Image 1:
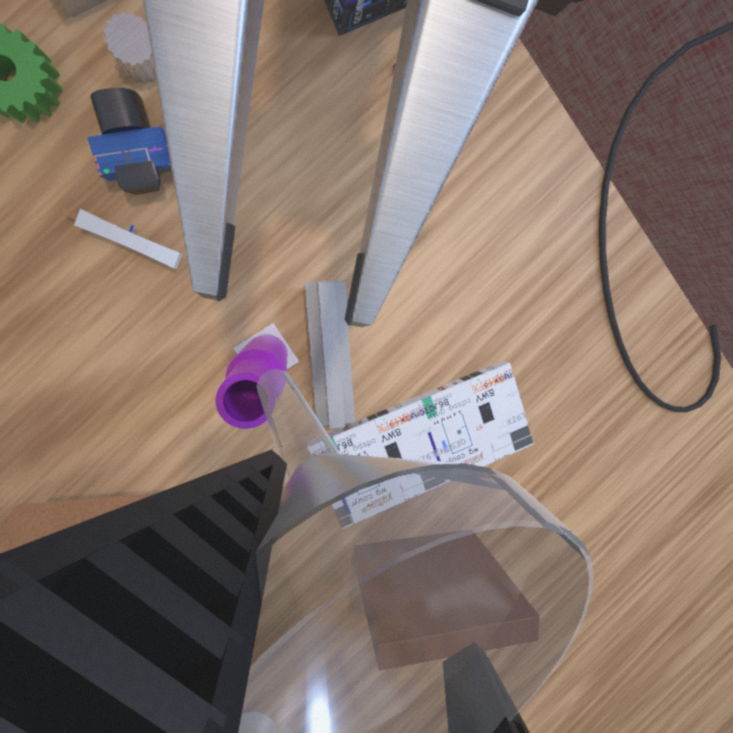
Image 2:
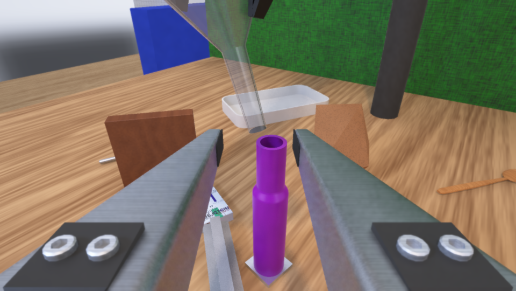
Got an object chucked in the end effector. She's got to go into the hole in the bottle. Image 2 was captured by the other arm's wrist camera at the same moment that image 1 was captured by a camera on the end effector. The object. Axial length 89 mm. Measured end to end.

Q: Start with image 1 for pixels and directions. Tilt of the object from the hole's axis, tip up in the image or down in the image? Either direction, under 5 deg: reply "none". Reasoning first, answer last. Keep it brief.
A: Tip at (274, 385)
50 mm back along its center line: (325, 492)
If it were straight, that would be at (263, 440)
The difference has a component of 62.4 px down in the image
At about 4.87 px/mm, that's 62.4 / 4.87 = 12.8 mm
Its tail end leans asin(12.8 / 50) = 15° that way, so its tip points up in the image
=> up

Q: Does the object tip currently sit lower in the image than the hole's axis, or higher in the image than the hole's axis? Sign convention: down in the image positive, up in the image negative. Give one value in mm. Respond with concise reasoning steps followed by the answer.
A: Tip at (274, 385), hole at (245, 401)
Gap along the axis ≈ 13.6 mm
Pushed straight in, it lands at (276, 376)
Its miss has a component of 23.0 px up in the image
Scale that way ≈ 2.9 px/mm
Offset = 23.0 / 2.9 = 7.9 mm
=> -7.9

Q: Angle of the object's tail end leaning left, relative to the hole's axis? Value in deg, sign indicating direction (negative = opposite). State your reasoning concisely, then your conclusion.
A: Tip at (274, 385)
50 mm back along its center line: (325, 492)
If it were straight, that would be at (263, 440)
The difference has a component of 60.3 px right
At about 5.23 px/mm, that's 60.3 / 5.23 = 11.5 mm
Its tail end leans asin(11.5 / 50) = 13° that way, so its tip points left
=> -13
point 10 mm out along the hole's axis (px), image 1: (242, 408)
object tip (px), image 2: (257, 129)
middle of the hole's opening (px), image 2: (271, 142)
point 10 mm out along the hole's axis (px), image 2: (272, 127)
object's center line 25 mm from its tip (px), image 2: (245, 87)
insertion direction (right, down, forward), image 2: [0.00, 0.86, 0.50]
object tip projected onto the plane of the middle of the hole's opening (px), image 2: (257, 150)
